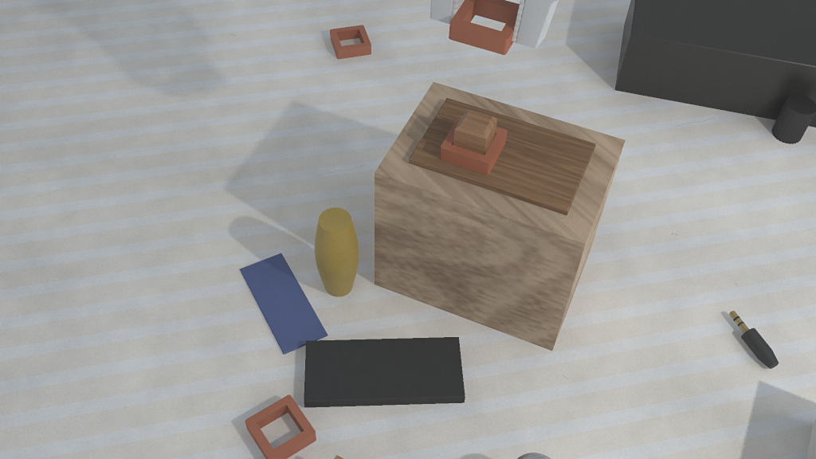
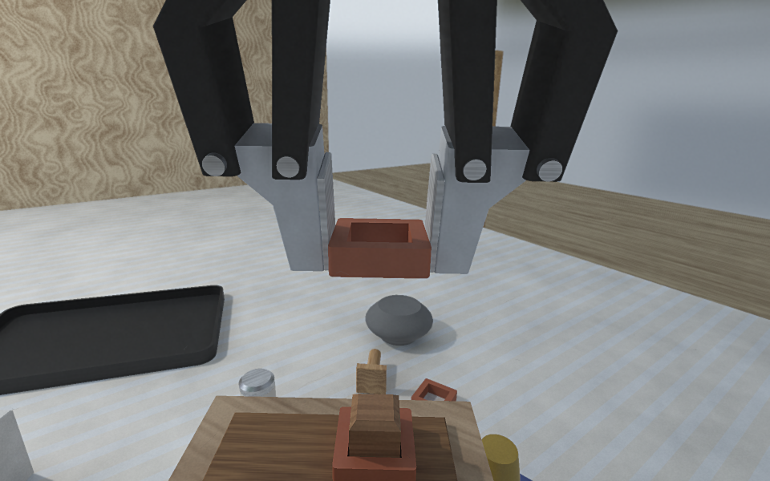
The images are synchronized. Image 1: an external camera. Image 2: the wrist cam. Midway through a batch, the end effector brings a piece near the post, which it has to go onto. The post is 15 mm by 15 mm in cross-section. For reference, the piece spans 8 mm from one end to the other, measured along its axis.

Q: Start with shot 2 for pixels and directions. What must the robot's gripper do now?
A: It's lined up and straight, so push it straight on.

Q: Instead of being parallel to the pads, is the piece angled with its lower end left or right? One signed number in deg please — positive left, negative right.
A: 0.0
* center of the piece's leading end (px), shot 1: (486,30)
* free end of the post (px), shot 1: (476,120)
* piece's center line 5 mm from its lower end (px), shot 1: (488,20)
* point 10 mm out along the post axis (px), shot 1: (478,103)
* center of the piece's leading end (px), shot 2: (379,259)
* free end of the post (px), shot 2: (375,406)
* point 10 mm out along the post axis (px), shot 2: (375,379)
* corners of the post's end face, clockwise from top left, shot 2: (358,393), (393,394), (394,420), (356,419)
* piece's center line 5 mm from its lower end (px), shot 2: (379,241)
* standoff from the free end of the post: 48 mm
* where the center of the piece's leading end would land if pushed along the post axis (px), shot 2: (376,406)
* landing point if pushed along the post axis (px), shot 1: (475,120)
